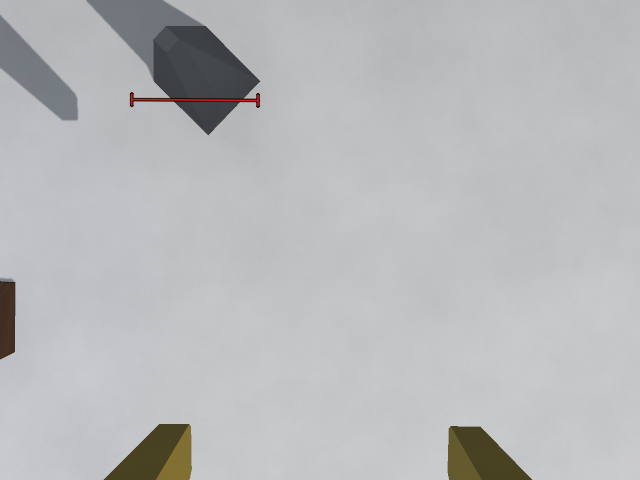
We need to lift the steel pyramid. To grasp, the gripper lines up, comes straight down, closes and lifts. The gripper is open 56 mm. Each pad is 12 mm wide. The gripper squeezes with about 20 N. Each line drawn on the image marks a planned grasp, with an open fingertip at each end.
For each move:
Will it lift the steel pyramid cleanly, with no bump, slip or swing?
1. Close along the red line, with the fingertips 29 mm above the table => No
